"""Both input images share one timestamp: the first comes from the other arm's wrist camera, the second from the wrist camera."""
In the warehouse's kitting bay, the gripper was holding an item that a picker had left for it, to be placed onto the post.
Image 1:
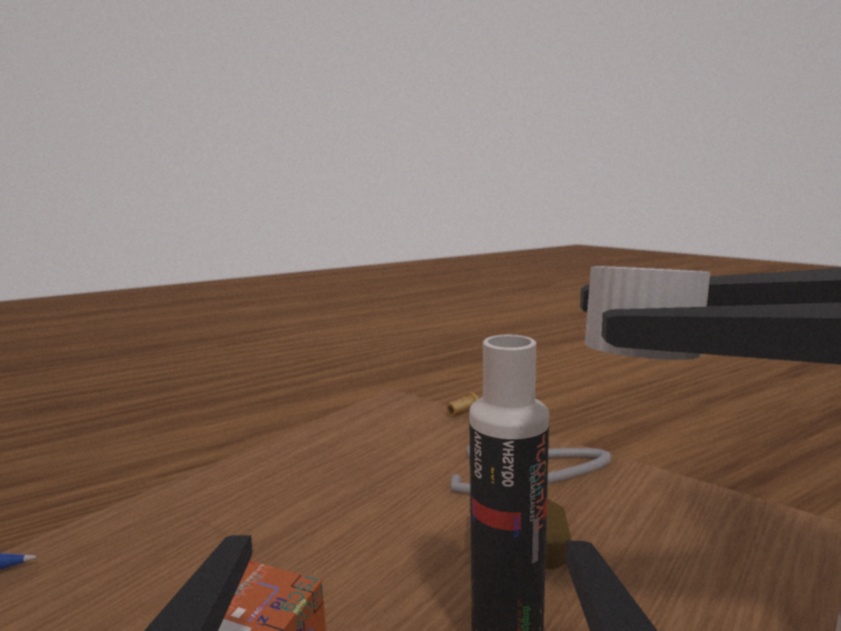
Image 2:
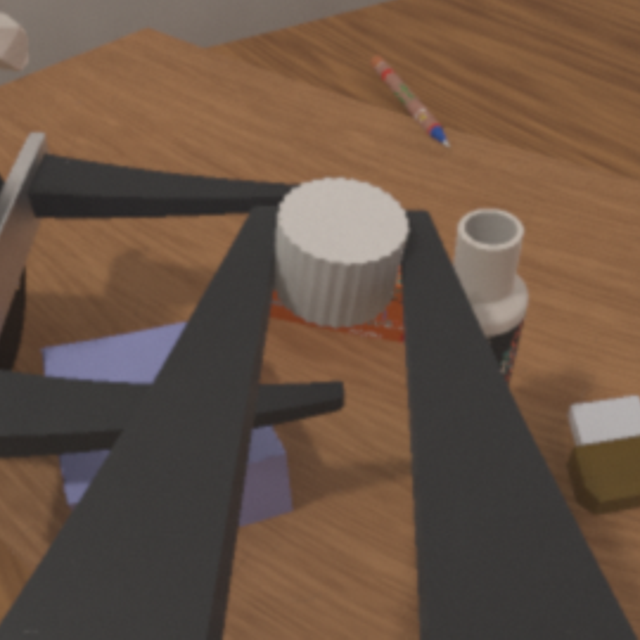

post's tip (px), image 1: [509, 341]
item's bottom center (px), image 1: [640, 348]
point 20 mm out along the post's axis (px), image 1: [509, 268]
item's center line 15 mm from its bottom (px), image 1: [647, 274]
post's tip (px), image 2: [491, 228]
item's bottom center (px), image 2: [333, 282]
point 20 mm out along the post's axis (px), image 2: [501, 152]
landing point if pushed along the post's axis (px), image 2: [333, 312]
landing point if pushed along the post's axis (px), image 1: [638, 386]
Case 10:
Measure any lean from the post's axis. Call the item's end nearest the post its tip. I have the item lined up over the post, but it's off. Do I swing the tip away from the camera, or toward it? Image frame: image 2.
Toward the camera.
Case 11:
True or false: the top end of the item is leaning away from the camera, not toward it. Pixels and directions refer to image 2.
False
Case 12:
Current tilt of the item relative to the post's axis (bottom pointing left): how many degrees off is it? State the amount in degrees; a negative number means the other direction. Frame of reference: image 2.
7
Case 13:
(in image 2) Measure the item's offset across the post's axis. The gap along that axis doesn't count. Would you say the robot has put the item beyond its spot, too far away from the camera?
No
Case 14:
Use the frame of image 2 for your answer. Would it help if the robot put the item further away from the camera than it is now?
Yes
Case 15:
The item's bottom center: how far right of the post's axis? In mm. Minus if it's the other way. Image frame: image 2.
-29.7
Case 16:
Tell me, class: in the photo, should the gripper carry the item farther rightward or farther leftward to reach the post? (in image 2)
It should carry it farther rightward.
